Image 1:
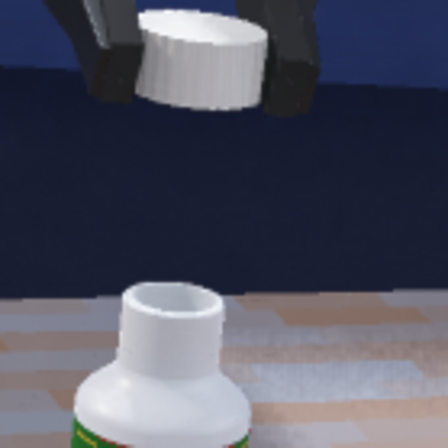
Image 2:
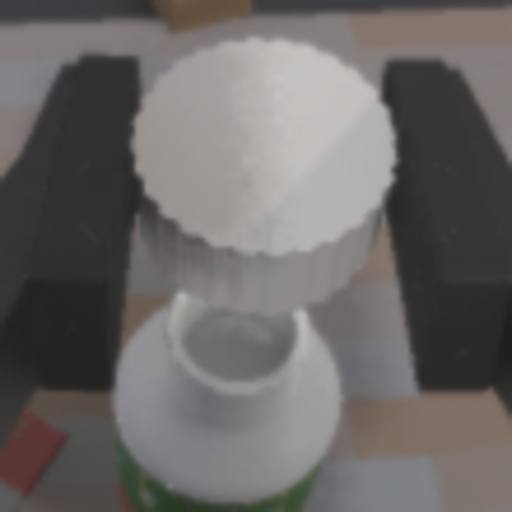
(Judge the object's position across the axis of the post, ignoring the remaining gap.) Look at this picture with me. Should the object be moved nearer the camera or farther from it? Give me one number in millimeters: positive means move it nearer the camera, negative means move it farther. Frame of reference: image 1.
+6 mm
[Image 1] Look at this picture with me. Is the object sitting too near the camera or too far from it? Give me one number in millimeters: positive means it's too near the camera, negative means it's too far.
-6 mm
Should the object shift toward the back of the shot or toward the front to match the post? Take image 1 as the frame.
Toward the front
